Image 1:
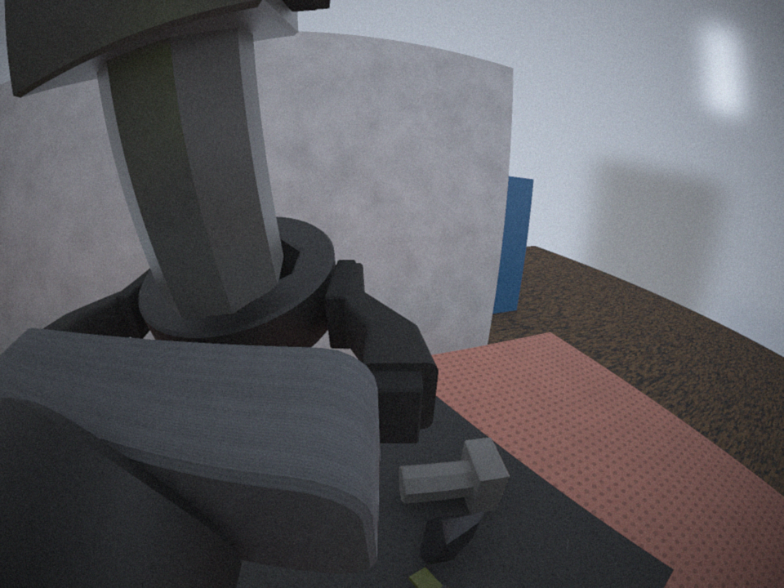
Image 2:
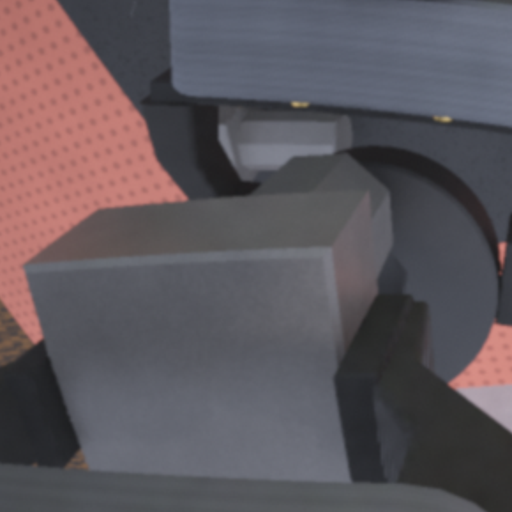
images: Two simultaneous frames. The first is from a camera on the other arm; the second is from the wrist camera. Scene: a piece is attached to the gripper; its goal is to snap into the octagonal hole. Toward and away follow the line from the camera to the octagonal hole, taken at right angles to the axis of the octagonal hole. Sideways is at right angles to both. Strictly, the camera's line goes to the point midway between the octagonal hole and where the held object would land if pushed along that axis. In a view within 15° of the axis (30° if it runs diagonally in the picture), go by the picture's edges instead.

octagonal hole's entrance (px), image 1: (248, 261)
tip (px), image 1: (223, 279)
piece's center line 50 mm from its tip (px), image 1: (179, 91)
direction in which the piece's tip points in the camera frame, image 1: [0.01, 0.80, 0.60]
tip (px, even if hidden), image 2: (327, 217)
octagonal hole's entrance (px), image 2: (341, 288)
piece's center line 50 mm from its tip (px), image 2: (265, 305)
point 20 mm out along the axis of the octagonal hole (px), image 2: (323, 321)
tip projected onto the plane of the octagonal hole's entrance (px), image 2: (335, 206)
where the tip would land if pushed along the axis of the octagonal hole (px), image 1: (232, 305)
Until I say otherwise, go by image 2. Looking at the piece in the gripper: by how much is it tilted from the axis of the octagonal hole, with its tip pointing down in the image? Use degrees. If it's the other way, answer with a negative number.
-0.9
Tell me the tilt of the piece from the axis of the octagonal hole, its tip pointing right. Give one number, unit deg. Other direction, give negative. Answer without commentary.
-0.4
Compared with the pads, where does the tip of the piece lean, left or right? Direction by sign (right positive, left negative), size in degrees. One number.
-1.8
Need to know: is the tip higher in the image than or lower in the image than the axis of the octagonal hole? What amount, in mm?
higher, 23.1 mm
